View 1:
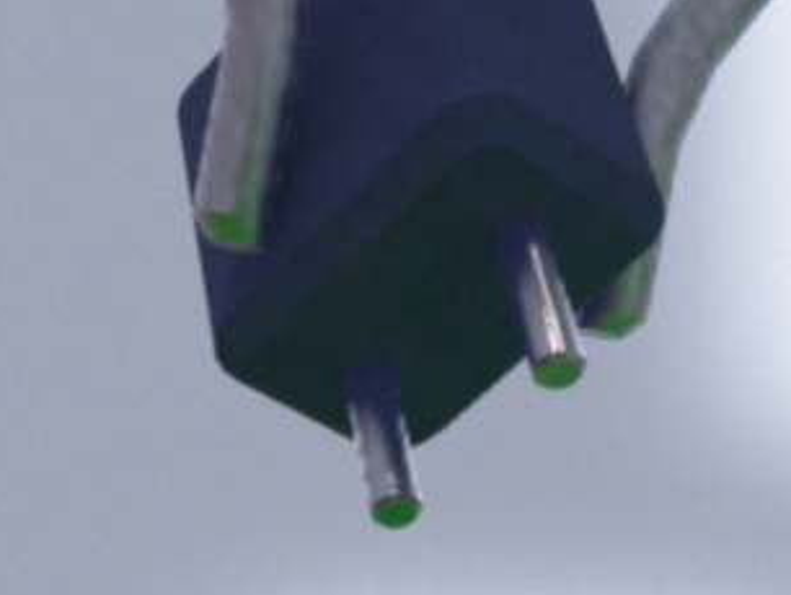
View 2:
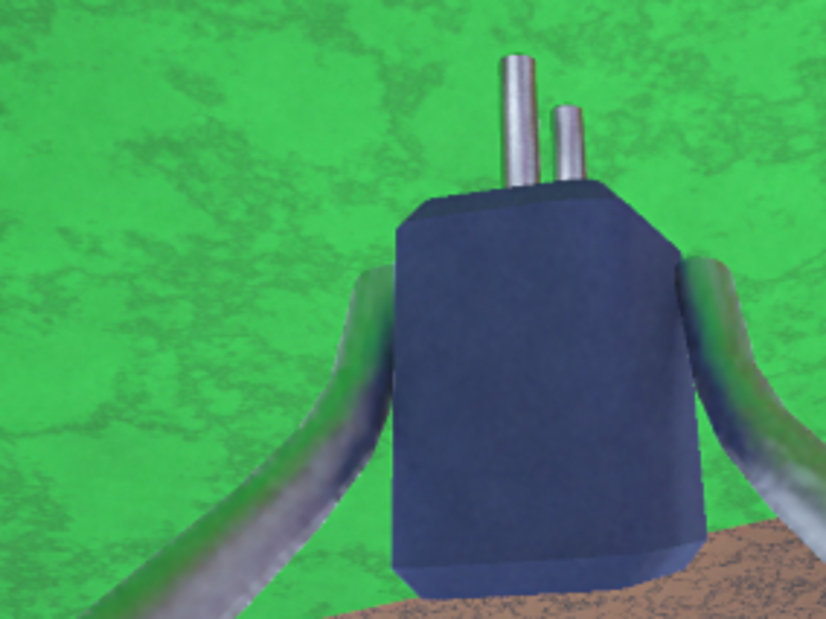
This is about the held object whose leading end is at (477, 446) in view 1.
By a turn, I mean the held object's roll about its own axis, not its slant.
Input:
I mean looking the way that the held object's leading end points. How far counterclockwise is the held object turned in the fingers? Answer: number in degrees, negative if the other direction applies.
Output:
18
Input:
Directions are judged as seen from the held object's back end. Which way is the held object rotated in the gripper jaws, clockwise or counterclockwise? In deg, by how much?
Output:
counterclockwise, 18°
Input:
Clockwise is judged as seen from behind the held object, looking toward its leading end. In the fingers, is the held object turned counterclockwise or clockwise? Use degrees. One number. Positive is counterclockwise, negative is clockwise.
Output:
18
